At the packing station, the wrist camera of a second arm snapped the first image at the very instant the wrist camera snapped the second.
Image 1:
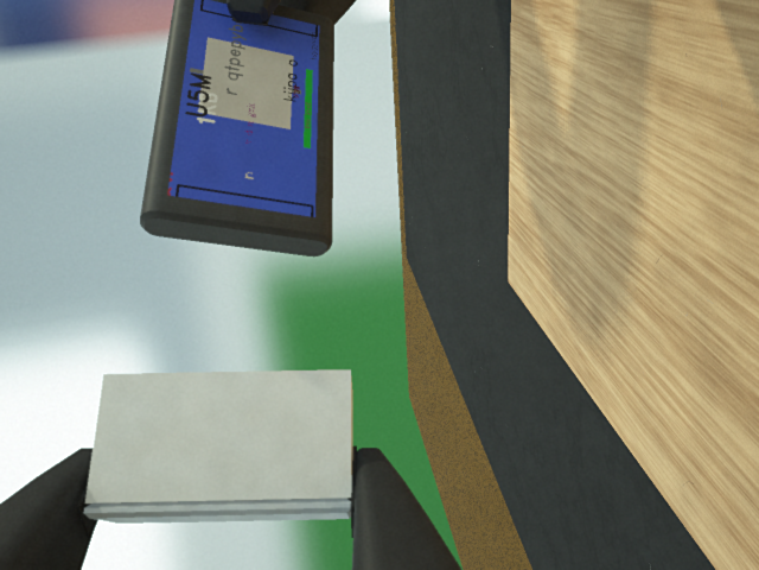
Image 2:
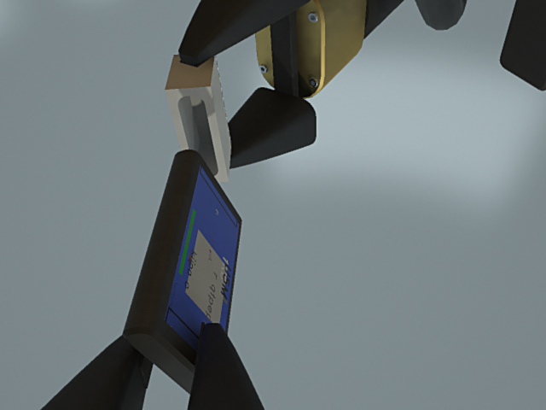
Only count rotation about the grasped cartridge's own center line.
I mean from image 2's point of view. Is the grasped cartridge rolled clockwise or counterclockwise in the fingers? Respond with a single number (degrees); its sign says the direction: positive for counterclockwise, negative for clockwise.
+20
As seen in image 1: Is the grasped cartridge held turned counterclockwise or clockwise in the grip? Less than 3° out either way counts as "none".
clockwise
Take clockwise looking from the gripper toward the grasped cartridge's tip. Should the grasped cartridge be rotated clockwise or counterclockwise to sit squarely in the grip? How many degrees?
clockwise, 20°
